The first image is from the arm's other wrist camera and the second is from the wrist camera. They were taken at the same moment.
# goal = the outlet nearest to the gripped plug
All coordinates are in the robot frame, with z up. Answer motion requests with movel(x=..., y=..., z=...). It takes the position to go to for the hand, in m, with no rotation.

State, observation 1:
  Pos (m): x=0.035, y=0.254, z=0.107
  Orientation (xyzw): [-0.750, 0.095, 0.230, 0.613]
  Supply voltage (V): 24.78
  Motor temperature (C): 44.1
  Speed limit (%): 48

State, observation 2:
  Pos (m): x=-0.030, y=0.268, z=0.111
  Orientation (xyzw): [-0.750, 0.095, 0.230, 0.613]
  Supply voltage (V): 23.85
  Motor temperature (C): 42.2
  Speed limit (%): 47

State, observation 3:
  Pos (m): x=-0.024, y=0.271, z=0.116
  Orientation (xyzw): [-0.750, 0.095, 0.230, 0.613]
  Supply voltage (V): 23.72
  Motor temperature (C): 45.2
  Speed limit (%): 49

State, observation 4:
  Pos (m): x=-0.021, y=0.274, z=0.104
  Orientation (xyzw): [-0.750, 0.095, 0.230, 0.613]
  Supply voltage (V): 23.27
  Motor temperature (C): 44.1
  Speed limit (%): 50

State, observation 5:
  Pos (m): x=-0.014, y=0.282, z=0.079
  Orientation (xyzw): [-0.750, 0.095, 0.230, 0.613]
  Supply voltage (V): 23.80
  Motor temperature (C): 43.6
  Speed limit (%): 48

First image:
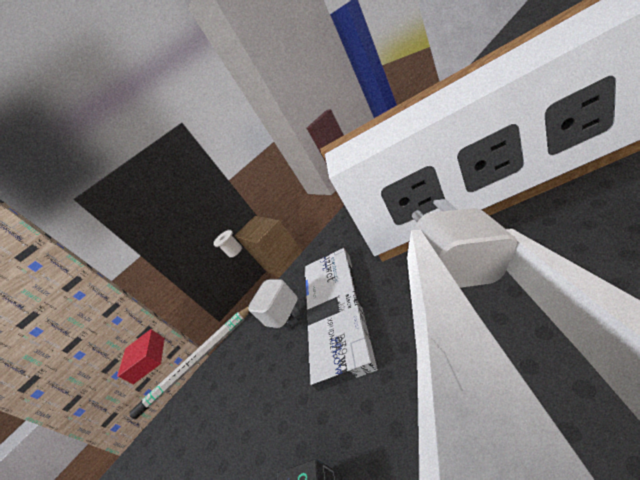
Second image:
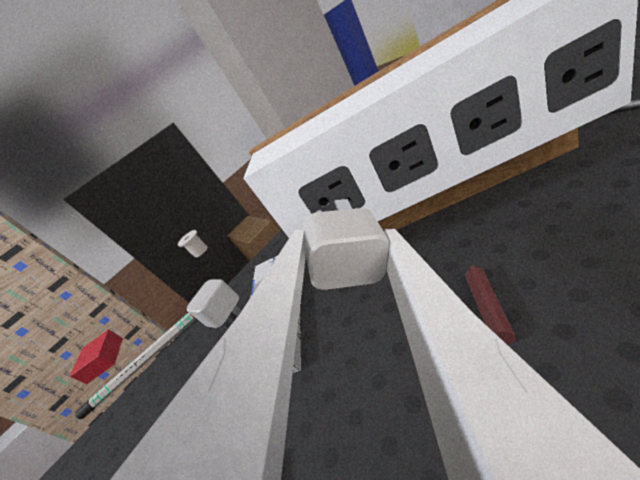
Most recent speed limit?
48%
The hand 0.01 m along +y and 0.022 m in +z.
movel(x=-0.014, y=0.292, z=0.101)
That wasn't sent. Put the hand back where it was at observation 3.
movel(x=-0.024, y=0.271, z=0.116)
